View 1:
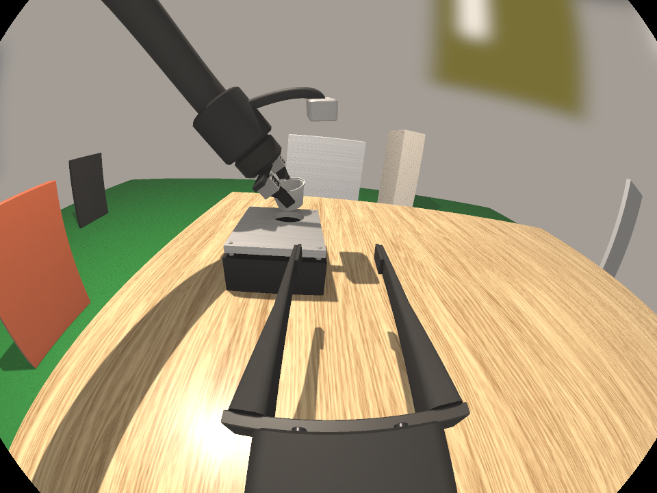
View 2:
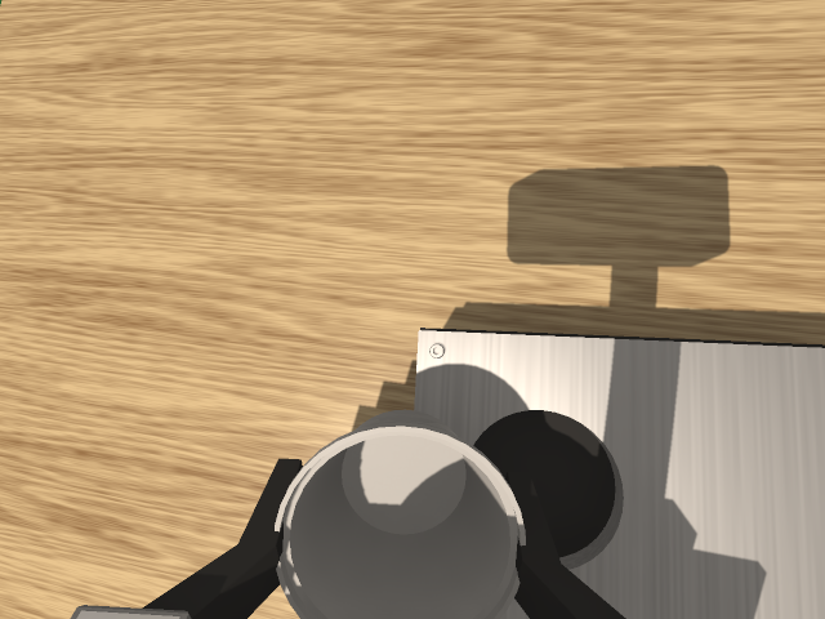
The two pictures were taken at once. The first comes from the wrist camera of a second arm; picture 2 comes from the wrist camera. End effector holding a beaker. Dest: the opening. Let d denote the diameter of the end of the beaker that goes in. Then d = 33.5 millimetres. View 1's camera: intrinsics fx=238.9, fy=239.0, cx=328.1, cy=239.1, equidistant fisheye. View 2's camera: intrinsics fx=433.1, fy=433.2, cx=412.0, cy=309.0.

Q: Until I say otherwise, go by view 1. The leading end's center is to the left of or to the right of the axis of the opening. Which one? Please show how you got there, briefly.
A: Leading end at (290, 204), opening at (288, 216)
Gap along the axis ≈ 5.0 mm
Pushed straight in, it lands at (290, 208)
Its miss has a component of 1.9 px right
Scale that way ≈ 0.78 px/mm
Offset = 1.9 / 0.78 = 2.4 mm
Final answer: Right
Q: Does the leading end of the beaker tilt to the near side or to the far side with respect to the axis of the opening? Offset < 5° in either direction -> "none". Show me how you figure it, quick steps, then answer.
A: If it were straight, the beaker would be seen about 74° from end-on
It's seen about 63° from end-on
Its rear end leans 74 - 63 = 11° to the near side, so its leading end points to the far side
Final answer: Far side
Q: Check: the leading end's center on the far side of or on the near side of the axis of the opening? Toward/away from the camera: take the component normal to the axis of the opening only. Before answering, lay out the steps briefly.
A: View 1: leading end at (290, 204), opening at (288, 216)
View 2: leading end at (403, 473), opening at (540, 488)
Let g be the gap along the axis, d the offset away from view 1's camera, and s the offset to the right in view 1
s ≈ 2.4 mm
In view 1 it looks 16.0 mm out along the axis: 0.94 g + 0.33 d = 16.0
In view 2 it looks -31.4 mm across the axis (right is positive): -0.95 d + 0.32 s = -31.4
Solving: g = 5.1 mm, d = 33.9 mm
Final answer: Far side
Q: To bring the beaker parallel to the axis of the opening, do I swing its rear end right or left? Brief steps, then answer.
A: Leading end at (290, 204)
20 mm back along its center line: (288, 191)
If it were straight, that would be at (291, 190)
The difference has a component of 3.4 px left
At about 0.76 px/mm, that's 3.4 / 0.76 = 4.5 mm
Its rear end leans asin(4.5 / 20) = 13° that way, so its leading end points right
Final answer: Right
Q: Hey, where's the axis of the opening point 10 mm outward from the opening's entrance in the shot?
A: (288, 208)
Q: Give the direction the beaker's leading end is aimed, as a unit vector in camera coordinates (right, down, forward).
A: [0.10, 0.80, 0.60]
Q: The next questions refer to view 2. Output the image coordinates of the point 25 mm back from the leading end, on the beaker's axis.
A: (400, 533)
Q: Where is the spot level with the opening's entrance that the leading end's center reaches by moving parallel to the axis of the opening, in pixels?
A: (407, 469)
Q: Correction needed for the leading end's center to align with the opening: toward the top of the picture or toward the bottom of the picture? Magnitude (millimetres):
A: Down, 3.3 mm
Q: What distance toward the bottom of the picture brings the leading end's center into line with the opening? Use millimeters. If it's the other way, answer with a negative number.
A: 3.3
